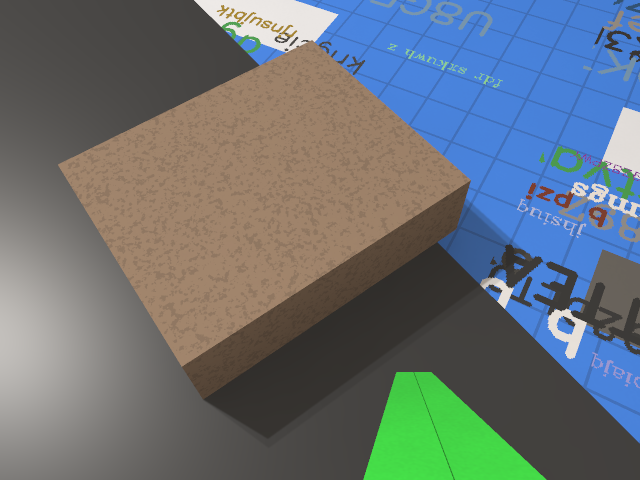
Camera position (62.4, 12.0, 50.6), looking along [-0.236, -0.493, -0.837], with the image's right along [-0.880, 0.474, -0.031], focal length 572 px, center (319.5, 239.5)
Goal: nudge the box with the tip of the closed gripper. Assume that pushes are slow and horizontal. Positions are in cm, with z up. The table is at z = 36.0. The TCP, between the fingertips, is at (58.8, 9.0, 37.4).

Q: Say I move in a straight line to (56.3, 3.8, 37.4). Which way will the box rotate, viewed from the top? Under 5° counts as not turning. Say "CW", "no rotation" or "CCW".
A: CCW
